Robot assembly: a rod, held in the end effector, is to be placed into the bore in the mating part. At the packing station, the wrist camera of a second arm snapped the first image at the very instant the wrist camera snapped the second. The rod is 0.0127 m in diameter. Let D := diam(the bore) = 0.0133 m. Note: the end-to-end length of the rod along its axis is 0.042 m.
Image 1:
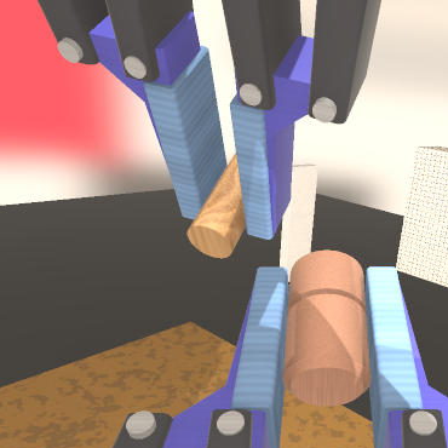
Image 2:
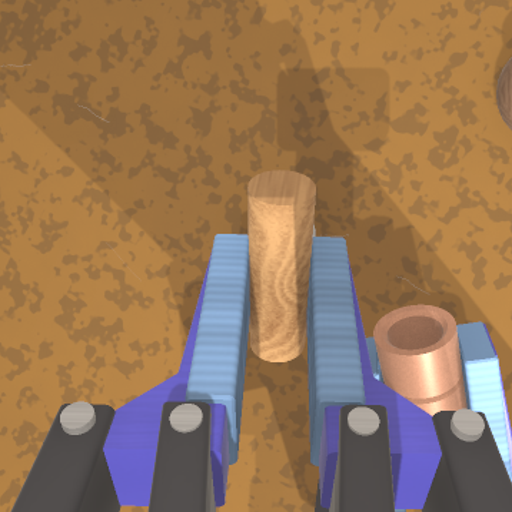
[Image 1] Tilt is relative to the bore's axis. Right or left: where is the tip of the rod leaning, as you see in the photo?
left
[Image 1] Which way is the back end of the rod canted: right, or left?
It's canted right.
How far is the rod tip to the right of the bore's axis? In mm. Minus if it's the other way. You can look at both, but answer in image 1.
-31.8
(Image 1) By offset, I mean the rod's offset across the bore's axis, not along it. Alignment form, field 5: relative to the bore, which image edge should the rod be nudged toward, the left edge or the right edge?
Right edge
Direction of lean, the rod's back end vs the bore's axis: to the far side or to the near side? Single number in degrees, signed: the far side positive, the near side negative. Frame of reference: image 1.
-11.4
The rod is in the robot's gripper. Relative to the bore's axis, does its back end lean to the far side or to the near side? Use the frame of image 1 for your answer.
Near side
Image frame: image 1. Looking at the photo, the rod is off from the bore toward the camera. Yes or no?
Yes
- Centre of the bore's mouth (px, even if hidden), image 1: x=326, y=277
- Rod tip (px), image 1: x=209, y=242
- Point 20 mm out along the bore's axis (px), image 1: x=326, y=228
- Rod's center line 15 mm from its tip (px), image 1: x=231, y=203
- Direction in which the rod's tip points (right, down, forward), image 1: [-0.29, 0.79, -0.54]
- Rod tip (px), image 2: x=277, y=341
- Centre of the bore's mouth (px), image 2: x=414, y=328
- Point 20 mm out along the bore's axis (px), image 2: x=401, y=256
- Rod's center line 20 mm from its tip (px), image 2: x=279, y=275
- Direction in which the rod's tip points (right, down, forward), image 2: [-0.05, 0.78, 0.63]
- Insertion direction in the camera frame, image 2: [0.23, 0.85, 0.48]
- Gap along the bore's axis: 6.6 mm
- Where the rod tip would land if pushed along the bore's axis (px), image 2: x=284, y=363
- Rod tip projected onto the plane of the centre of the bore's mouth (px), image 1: x=205, y=259
